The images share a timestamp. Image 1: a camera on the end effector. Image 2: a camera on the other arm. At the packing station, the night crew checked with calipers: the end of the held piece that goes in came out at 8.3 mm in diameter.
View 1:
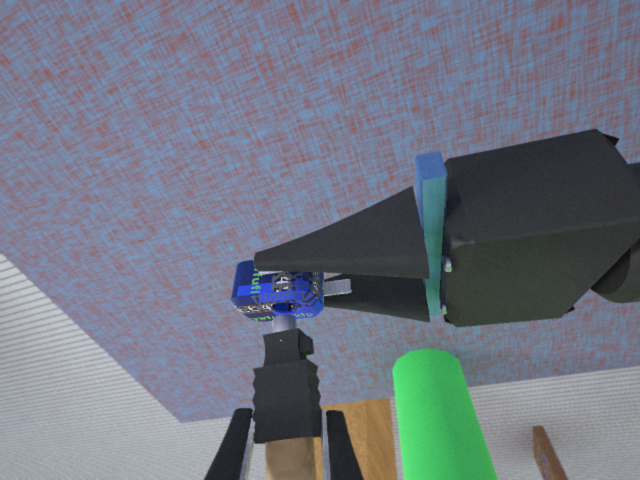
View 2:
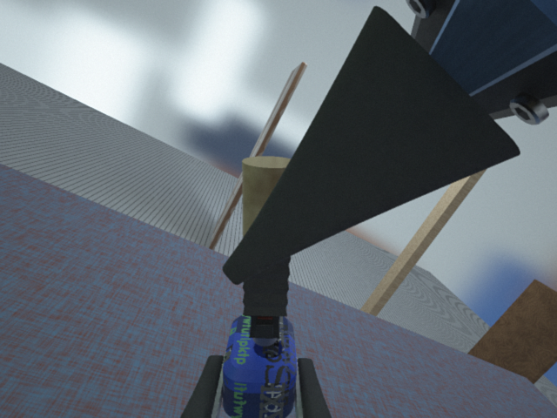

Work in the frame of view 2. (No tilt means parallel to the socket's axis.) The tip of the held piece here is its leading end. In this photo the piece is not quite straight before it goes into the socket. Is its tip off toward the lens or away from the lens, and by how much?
Away from the lens, 7°

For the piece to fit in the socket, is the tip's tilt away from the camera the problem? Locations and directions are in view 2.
Yes

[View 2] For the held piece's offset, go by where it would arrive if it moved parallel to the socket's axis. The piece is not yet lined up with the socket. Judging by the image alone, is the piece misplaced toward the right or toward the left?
Toward the left
